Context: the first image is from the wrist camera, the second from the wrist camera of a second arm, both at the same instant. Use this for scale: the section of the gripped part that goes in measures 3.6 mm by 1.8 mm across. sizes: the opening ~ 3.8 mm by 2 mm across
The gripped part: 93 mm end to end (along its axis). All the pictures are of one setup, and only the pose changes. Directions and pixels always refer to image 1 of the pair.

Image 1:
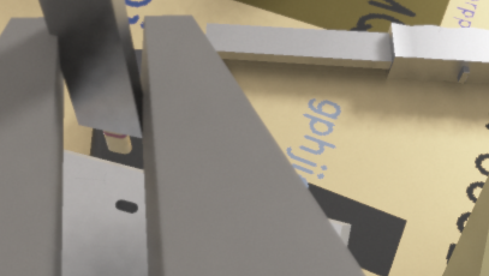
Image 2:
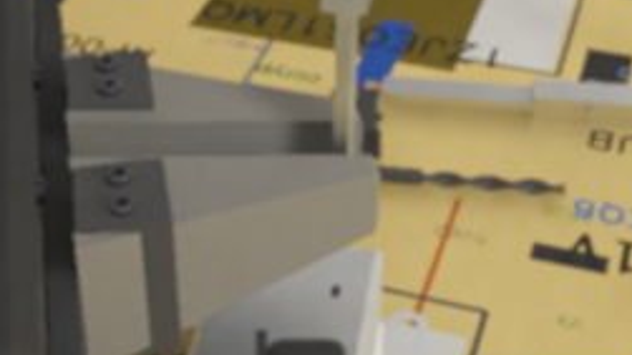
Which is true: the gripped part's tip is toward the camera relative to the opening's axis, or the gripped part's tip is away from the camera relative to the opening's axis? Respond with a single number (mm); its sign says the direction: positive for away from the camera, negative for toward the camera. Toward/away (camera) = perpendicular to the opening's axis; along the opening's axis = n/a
1.1
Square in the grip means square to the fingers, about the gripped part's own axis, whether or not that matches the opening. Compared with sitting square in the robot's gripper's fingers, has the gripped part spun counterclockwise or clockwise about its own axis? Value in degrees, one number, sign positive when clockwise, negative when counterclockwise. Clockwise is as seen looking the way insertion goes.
22
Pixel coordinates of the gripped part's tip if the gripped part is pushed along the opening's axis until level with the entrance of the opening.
(123, 200)
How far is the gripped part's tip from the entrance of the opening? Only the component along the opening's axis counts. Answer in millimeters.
14.9 mm

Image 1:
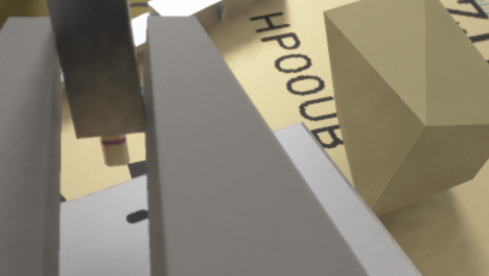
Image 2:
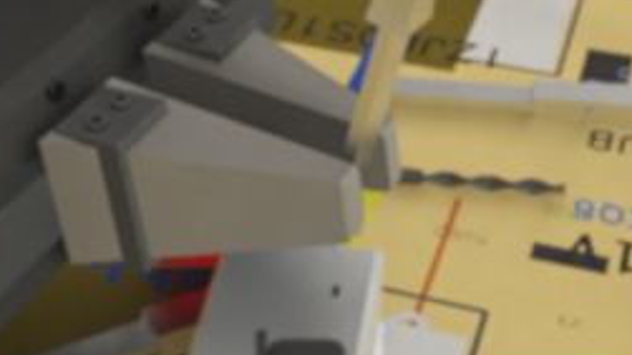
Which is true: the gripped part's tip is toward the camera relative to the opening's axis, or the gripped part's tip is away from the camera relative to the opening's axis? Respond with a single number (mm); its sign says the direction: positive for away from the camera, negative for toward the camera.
-1.1
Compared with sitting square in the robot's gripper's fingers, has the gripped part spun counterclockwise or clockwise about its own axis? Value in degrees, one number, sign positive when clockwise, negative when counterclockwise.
3
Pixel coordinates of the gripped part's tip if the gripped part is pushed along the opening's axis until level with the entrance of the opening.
(122, 223)
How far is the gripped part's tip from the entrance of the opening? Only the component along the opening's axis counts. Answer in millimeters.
15.0 mm

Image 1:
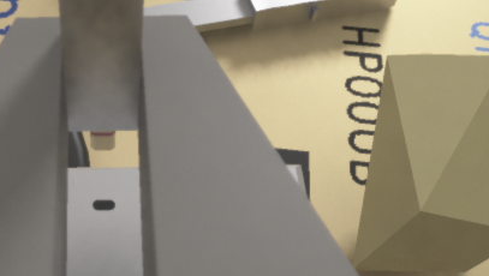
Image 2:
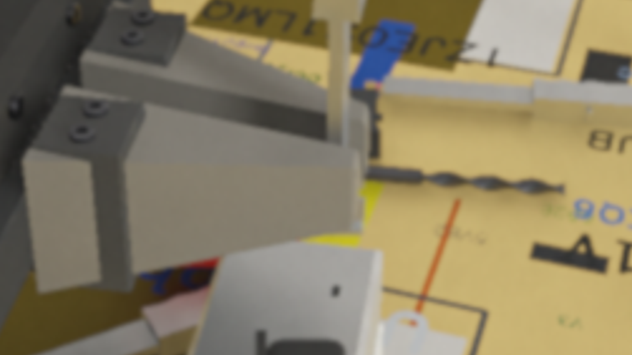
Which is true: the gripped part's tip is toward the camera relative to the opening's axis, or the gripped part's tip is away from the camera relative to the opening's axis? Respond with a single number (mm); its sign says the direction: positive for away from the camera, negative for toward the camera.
0.0
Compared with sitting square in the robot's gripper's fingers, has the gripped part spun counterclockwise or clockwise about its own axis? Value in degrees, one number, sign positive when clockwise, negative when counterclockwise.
0
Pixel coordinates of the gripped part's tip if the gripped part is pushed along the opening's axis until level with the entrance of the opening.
(103, 205)
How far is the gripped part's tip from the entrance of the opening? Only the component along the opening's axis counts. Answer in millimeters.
17.6 mm

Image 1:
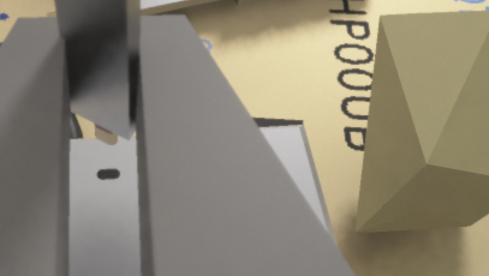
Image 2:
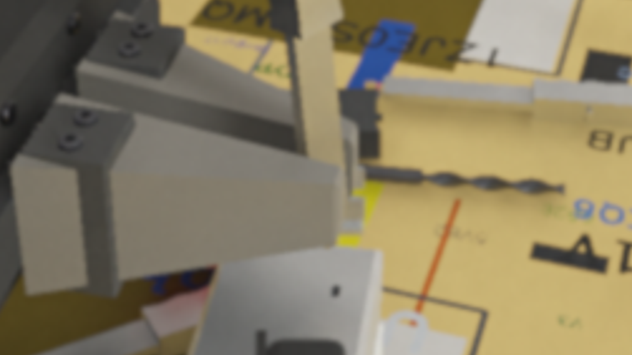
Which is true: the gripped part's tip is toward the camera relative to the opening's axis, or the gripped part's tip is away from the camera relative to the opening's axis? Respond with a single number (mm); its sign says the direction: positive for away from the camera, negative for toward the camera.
-1.1
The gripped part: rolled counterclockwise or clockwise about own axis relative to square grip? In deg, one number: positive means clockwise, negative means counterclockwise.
31
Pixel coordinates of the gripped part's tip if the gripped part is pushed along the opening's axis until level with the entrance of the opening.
(106, 180)
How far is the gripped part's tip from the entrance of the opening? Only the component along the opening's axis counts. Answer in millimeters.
12.0 mm

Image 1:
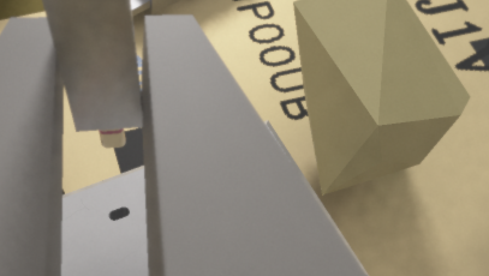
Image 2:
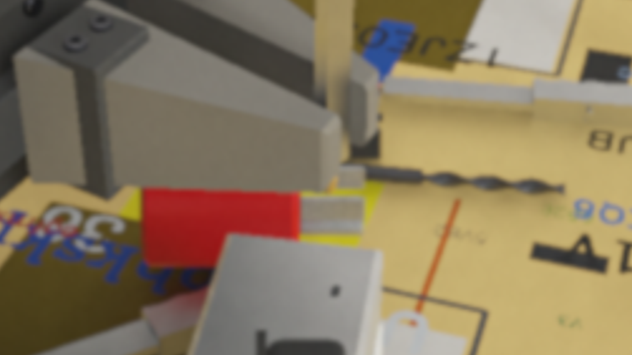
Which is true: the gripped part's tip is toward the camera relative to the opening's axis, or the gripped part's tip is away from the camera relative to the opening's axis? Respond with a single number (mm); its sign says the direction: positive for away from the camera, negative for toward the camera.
-1.7
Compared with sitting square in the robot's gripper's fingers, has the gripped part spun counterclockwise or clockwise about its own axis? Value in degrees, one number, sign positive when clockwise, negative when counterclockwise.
0
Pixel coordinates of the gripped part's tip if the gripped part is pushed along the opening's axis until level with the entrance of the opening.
(118, 222)
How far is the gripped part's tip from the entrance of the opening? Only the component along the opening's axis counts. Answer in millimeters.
25.4 mm
